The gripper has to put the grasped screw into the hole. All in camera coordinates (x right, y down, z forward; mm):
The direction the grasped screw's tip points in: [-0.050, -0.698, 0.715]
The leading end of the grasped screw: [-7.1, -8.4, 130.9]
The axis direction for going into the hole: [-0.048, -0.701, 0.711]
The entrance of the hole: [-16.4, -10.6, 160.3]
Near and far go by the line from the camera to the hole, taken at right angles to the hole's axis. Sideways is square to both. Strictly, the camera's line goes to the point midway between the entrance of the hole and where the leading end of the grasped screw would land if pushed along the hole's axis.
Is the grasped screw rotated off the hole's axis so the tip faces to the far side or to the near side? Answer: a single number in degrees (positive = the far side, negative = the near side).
0
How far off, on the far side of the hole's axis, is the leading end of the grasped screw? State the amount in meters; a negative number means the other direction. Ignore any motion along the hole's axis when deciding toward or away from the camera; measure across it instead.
-0.0196
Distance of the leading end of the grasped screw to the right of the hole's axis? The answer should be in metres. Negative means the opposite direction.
0.0070
